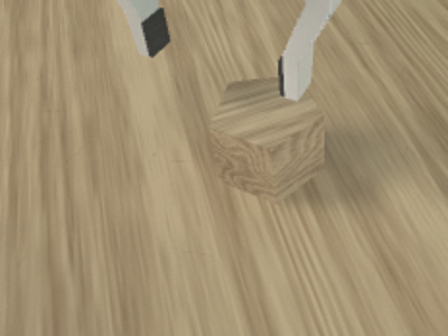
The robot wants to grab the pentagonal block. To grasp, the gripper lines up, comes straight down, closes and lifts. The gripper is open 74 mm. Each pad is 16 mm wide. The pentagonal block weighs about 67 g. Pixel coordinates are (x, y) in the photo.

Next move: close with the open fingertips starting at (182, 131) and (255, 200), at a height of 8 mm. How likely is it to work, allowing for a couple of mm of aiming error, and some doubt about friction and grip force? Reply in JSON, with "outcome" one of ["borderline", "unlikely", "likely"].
{"outcome": "unlikely"}
